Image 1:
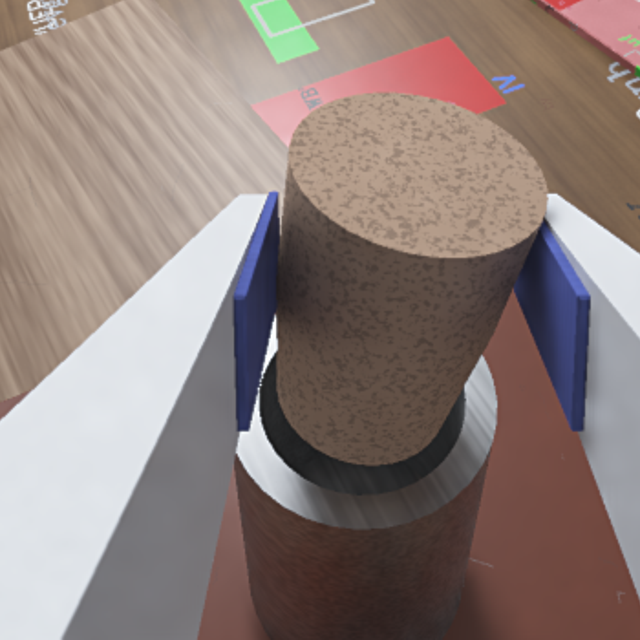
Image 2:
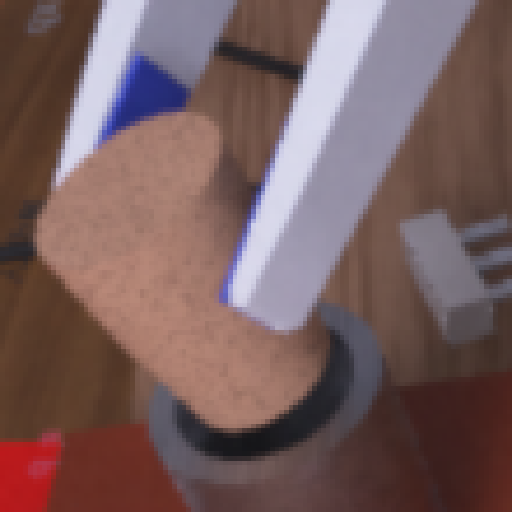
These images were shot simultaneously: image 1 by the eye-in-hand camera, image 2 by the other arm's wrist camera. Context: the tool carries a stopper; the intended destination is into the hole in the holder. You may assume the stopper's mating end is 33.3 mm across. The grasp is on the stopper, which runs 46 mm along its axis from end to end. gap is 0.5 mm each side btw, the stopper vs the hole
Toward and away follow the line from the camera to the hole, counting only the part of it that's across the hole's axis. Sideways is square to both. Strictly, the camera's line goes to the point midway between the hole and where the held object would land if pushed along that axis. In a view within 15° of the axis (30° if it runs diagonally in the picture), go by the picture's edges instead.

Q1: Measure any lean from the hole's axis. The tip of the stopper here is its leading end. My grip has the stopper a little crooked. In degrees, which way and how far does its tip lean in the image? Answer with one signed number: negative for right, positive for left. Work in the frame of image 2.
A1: -9°
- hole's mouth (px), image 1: x=362, y=394
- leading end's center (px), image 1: x=362, y=388
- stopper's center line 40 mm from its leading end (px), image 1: x=410, y=198
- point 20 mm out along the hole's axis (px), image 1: x=365, y=318
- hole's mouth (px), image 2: x=262, y=387
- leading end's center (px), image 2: x=261, y=368
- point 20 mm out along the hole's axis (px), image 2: x=225, y=309
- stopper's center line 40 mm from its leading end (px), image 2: x=144, y=213
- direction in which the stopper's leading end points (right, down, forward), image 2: [0.39, 0.63, 0.67]
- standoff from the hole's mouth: 3.7 mm
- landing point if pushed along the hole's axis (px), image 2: x=267, y=382
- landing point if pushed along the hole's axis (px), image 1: x=361, y=401

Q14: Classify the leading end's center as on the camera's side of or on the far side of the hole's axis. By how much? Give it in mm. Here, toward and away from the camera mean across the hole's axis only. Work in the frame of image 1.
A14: camera's side, 1.3 mm

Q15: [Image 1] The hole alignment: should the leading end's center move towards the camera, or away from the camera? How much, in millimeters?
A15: away, 1.3 mm

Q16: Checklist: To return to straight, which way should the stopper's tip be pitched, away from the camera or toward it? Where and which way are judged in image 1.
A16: The tip should be pitched 6° away from the camera.

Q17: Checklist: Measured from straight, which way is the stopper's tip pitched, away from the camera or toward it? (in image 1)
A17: The tip is pitched 6° toward the camera.
